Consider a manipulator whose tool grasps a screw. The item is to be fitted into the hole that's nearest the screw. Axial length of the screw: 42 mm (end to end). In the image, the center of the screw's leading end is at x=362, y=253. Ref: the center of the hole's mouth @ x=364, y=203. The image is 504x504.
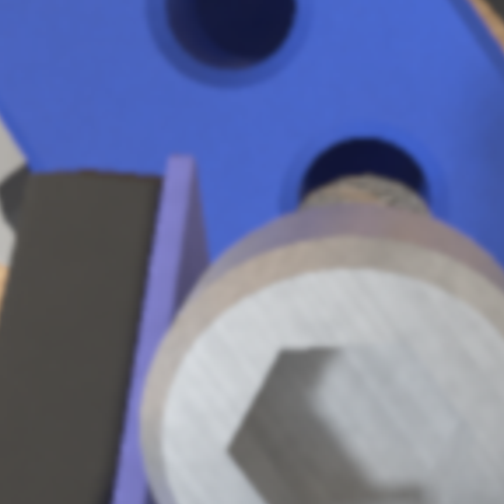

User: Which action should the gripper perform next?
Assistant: It's lined up and straight, so slide it straight in.
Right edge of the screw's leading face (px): x=440, y=252
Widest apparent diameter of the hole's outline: 136 px
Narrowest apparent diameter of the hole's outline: 130 px
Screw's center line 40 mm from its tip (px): x=351, y=430
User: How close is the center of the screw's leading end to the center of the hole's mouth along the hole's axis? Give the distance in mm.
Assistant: Hard to tell when looking along the axis: probably 16 to 30 mm. A look from the side would help.
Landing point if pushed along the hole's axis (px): x=365, y=203
